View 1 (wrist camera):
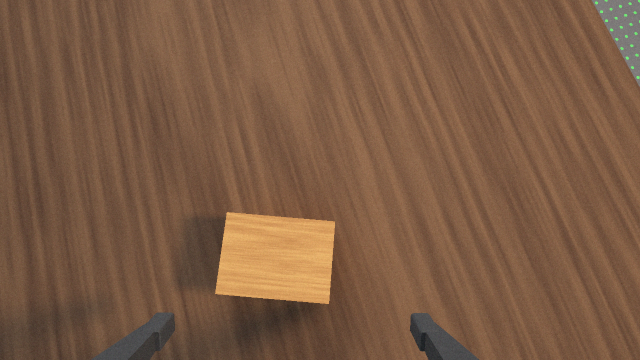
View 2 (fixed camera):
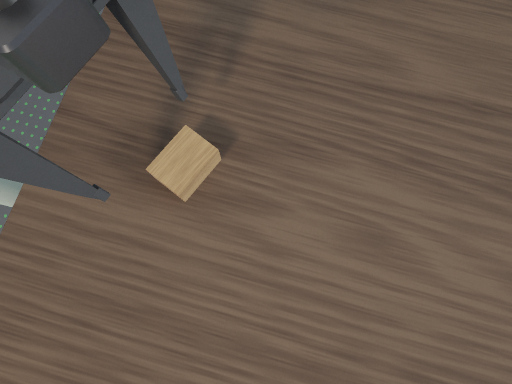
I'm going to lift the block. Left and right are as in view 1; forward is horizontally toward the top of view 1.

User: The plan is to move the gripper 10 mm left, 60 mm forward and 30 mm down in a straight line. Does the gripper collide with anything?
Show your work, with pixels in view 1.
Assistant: Path of the gripper's tip: (293, 322) to (280, 202)
Height above the table: 50 mm to 21 mm
Nothing is in the way.
Answer: No.
